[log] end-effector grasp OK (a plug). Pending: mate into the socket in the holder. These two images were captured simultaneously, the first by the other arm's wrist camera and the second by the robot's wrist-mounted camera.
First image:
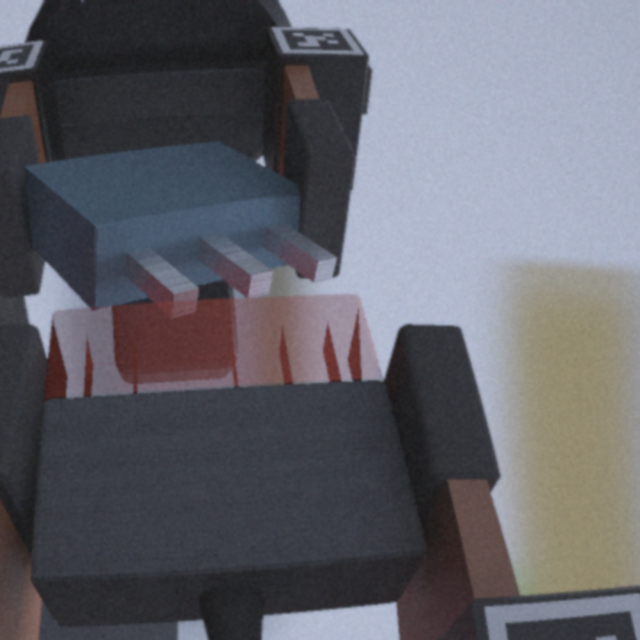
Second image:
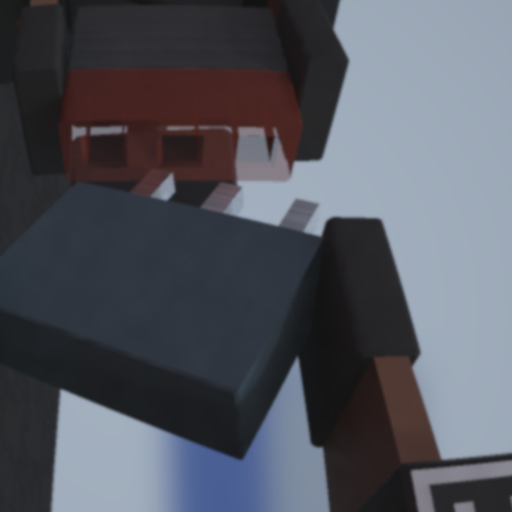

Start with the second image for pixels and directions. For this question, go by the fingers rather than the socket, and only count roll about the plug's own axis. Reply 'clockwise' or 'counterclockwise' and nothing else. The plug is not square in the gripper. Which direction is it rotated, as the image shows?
counterclockwise

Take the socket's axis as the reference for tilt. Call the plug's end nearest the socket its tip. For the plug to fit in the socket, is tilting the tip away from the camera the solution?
No

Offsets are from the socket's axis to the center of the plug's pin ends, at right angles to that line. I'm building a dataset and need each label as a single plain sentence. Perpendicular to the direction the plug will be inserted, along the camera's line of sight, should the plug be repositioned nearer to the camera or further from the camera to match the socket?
It should be repositioned nearer to the camera.

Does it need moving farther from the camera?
No.

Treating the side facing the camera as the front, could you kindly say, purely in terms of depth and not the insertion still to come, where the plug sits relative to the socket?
Behind it

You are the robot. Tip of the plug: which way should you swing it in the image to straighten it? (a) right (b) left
b

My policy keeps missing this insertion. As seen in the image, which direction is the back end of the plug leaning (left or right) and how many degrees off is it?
Left, 29.0 degrees

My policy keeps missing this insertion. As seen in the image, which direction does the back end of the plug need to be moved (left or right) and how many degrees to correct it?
Right, 29.0 degrees

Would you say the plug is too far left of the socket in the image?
No

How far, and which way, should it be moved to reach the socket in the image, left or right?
7.5 mm left

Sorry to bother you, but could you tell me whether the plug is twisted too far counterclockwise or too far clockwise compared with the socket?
Counterclockwise
